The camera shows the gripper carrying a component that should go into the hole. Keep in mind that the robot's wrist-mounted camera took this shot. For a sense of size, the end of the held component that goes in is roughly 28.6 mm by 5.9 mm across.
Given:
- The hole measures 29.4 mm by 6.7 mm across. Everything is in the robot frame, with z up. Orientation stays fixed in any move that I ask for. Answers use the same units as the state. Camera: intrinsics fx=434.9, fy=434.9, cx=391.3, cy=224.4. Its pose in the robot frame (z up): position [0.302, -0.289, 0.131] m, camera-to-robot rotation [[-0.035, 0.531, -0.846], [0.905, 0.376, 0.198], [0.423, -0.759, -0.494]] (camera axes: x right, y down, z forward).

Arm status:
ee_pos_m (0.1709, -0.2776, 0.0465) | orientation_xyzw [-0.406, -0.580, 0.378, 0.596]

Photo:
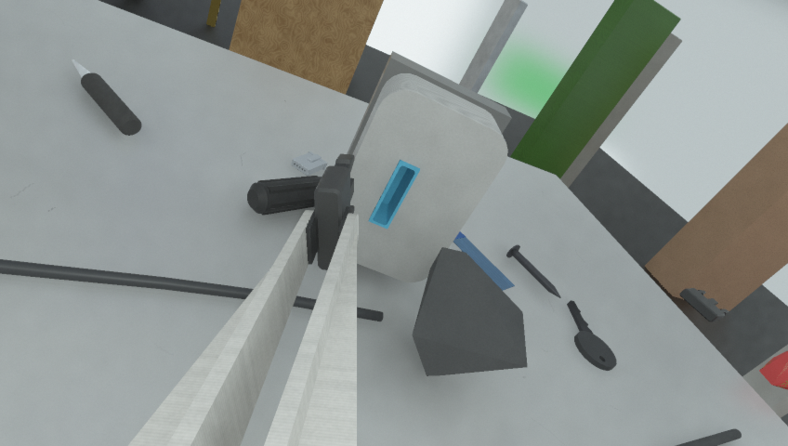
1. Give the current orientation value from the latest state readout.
[-0.406, -0.580, 0.378, 0.596]
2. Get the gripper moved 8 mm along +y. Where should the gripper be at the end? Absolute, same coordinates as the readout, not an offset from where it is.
(0.1709, -0.2696, 0.0465)
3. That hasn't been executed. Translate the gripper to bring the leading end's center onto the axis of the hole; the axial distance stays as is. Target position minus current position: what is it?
(0.0000, 0.0201, 0.0016)
